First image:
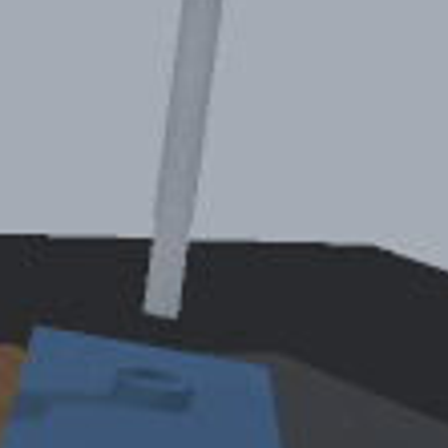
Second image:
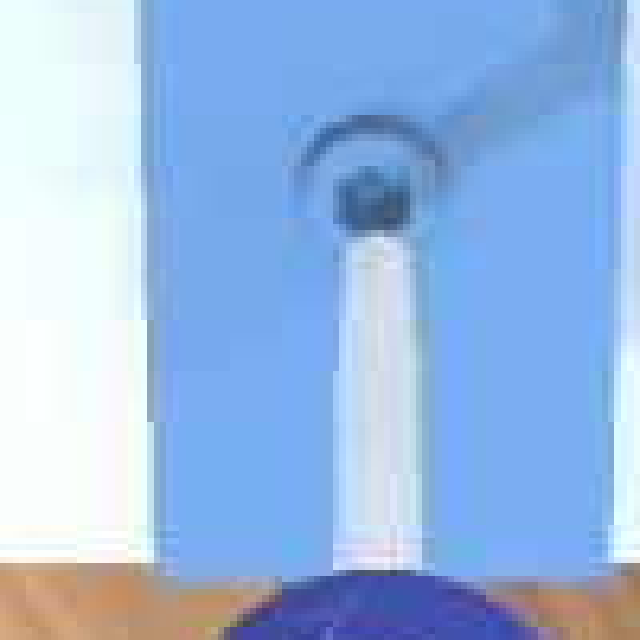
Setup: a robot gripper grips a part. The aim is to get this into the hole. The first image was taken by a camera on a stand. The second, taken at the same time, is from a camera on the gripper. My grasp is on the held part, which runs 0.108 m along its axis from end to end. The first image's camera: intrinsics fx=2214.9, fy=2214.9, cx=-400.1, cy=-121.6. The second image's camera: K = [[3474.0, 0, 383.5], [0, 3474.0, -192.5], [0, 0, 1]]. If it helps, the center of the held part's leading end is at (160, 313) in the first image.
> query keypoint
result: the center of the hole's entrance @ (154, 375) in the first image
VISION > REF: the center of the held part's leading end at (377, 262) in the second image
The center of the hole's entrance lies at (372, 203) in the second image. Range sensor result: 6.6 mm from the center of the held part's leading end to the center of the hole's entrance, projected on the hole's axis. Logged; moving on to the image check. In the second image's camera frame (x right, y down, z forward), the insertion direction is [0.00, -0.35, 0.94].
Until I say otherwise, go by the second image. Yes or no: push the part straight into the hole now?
Yes. It's lined up and straight, so guide it straight in.

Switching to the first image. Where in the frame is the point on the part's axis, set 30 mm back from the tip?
(197, 36)

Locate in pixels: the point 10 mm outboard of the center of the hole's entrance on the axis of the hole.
(167, 283)

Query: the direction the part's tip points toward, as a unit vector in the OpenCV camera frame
[-0.12, 0.99, 0.05]

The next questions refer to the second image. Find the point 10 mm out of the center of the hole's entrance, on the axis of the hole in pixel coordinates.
(372, 290)

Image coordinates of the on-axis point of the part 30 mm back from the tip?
(378, 574)

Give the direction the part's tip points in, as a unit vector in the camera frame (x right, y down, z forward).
[0.00, -0.35, 0.94]

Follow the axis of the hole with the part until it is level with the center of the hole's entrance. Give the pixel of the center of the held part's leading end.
(377, 205)

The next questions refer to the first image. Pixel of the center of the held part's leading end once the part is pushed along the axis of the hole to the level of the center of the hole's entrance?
(152, 374)

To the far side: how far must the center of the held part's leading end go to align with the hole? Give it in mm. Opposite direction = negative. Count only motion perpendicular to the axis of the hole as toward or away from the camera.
0
